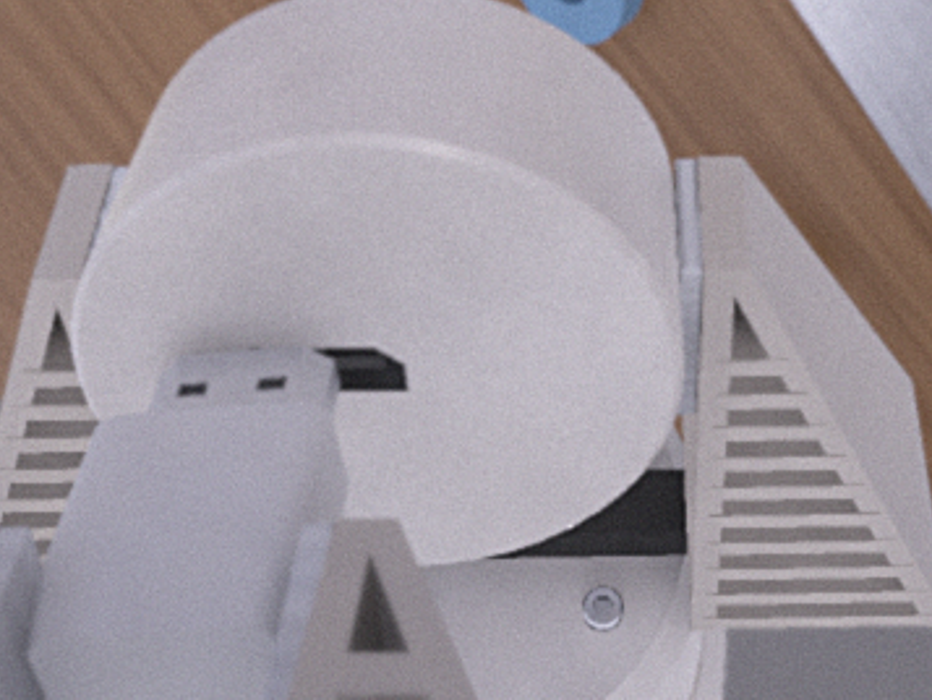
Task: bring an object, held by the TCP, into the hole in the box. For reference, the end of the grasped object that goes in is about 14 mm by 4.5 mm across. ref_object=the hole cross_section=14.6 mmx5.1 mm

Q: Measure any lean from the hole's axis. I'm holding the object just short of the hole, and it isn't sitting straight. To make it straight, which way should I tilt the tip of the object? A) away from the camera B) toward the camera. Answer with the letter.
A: B

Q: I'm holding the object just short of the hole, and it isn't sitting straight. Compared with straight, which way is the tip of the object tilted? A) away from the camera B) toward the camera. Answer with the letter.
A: A

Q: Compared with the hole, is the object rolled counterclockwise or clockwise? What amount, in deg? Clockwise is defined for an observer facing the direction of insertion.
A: Counterclockwise, 4°
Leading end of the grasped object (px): (249, 369)
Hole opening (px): (316, 370)
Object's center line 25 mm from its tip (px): (174, 636)
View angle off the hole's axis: 47°
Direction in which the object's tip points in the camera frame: [-0.04, -0.53, 0.84]

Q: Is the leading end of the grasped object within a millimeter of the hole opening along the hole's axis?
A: Yes
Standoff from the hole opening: 0.8 mm
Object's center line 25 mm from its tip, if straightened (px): (170, 646)
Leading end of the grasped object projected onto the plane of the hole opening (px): (251, 361)
